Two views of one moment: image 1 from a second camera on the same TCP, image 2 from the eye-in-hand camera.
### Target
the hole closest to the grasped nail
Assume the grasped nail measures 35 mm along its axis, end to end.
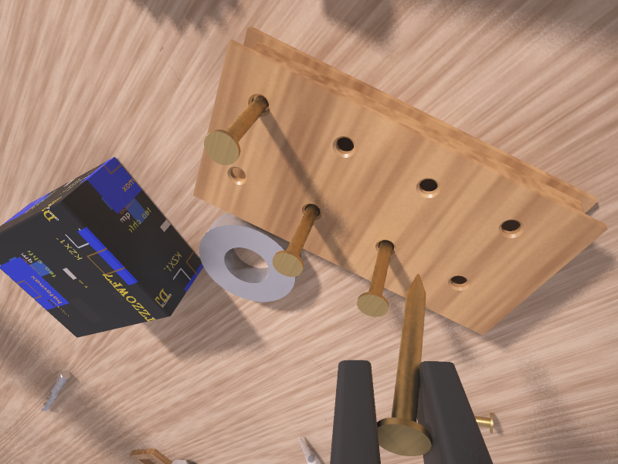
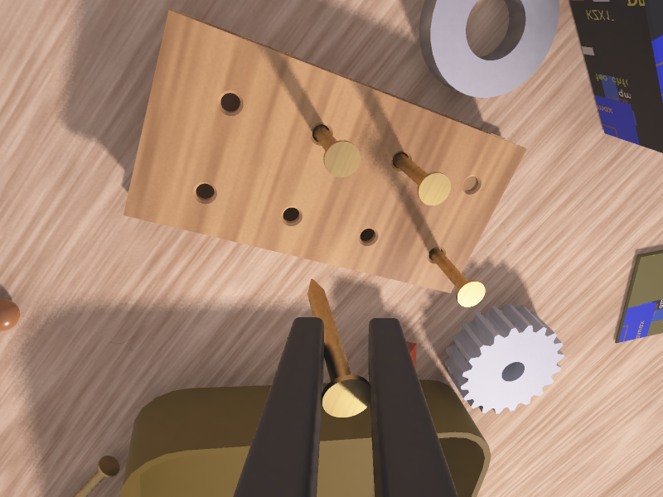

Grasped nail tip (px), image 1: (418,274)
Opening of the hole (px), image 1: (428,188)
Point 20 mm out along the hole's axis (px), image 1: (421,236)
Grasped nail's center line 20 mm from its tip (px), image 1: (410,354)
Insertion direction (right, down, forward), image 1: [0.27, -0.61, 0.74]
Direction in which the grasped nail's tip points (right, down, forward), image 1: [0.25, -0.59, 0.76]
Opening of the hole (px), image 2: (291,216)
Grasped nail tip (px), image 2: (312,279)
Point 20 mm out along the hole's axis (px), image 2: (303,248)
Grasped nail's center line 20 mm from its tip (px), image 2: (329,337)
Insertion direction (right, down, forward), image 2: [-0.21, -0.45, 0.87]
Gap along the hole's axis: 33.5 mm
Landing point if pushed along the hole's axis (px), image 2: (290,219)
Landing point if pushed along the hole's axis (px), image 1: (430,185)

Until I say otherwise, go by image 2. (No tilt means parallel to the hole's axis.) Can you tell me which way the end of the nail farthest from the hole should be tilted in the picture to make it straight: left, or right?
Right

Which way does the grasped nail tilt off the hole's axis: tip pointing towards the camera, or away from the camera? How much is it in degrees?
1° towards

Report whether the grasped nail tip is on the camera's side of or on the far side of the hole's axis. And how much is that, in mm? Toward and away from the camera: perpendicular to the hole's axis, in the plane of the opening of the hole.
0.7 mm to the far side

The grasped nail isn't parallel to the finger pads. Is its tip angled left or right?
Left

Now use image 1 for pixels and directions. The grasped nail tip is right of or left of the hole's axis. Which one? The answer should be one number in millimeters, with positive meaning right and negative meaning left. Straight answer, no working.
0.4
